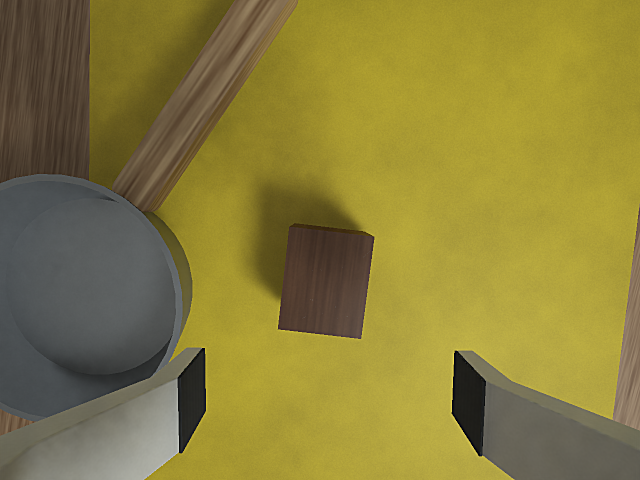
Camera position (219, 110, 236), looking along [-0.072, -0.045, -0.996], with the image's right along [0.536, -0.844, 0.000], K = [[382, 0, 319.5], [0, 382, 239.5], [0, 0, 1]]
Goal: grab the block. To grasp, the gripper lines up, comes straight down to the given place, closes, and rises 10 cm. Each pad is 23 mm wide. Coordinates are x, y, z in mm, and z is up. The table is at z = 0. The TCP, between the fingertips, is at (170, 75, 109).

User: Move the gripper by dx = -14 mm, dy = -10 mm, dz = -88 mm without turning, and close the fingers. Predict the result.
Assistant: It slips out as the fingers close.
